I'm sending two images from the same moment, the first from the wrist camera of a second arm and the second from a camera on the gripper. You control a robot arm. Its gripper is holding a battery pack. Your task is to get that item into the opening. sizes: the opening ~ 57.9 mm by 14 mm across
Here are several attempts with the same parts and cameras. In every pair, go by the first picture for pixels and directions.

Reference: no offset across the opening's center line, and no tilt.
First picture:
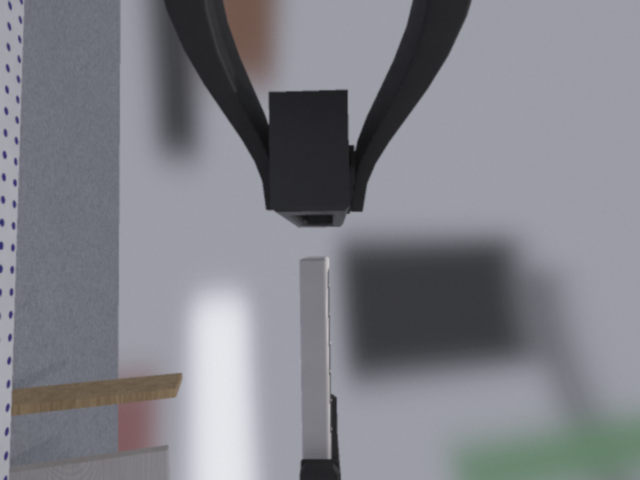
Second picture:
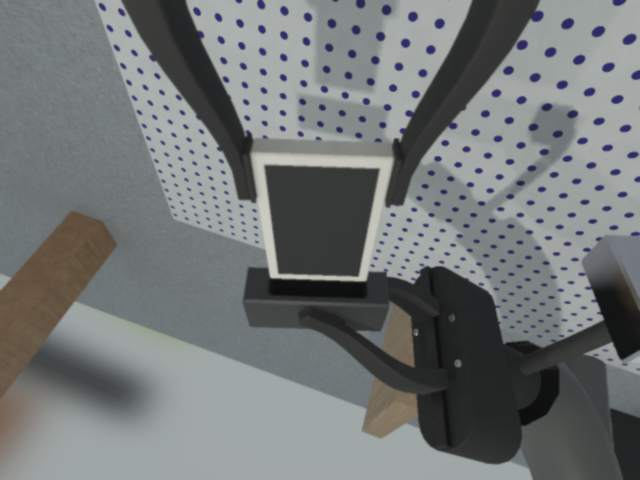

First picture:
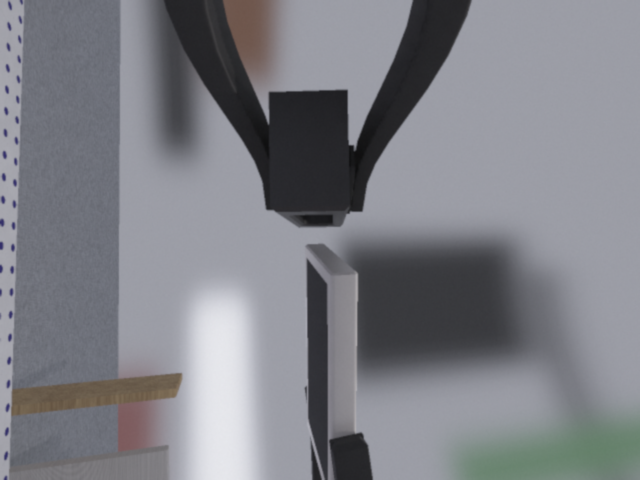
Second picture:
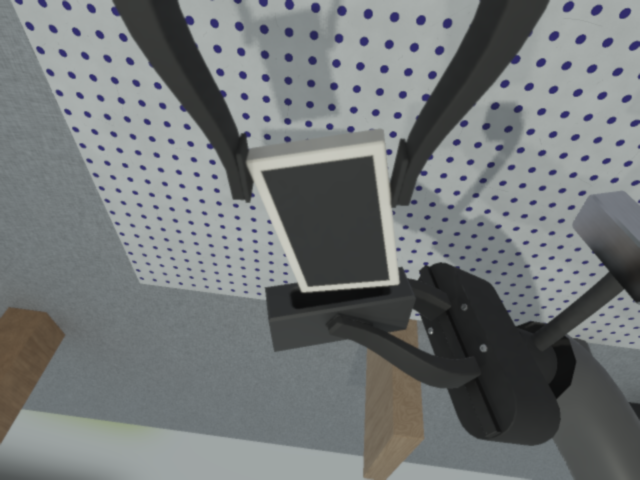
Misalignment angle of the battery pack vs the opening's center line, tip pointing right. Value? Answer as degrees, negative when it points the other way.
0.7
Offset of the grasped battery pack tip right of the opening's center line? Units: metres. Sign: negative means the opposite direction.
0.0044
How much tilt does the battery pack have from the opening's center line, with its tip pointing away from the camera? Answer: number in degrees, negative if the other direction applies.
-11.7
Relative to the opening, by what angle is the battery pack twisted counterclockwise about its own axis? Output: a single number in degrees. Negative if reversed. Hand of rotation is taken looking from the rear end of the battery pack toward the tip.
-13.3
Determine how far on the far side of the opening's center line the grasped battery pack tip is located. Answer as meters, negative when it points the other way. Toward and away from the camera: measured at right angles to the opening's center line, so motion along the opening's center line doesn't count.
-0.0034
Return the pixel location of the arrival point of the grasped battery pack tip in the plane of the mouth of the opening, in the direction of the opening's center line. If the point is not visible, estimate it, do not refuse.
(326, 220)
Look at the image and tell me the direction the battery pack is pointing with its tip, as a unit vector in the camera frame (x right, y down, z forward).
[-0.01, -0.98, -0.18]
